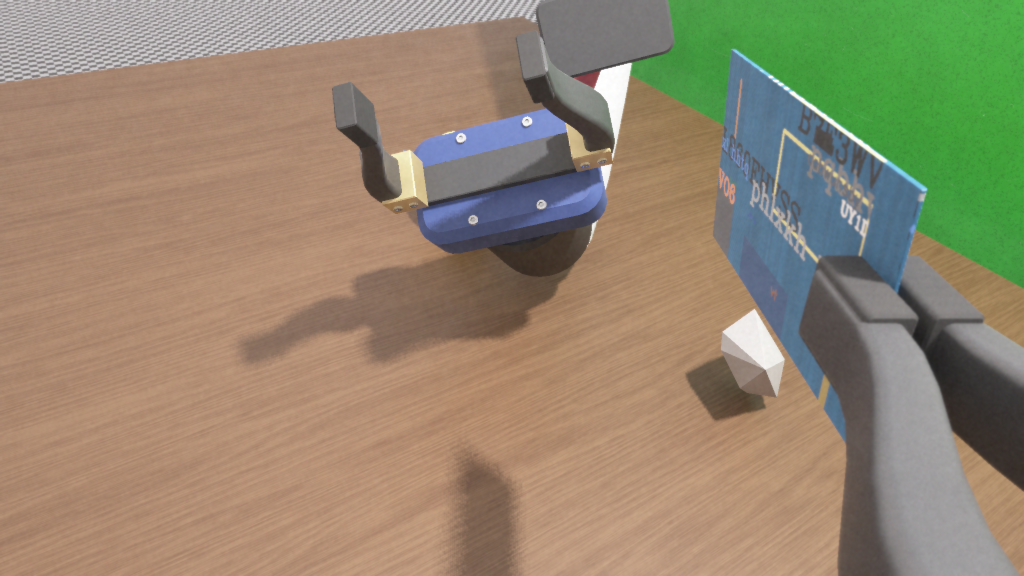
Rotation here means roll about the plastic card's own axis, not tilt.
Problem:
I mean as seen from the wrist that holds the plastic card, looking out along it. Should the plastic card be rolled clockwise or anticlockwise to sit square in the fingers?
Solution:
clockwise
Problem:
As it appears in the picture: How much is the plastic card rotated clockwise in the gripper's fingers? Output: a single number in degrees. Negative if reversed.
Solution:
-4
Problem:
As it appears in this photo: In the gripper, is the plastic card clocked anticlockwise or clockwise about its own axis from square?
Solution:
anticlockwise
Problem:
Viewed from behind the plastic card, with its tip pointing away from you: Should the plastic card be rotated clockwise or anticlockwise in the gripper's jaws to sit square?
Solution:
clockwise
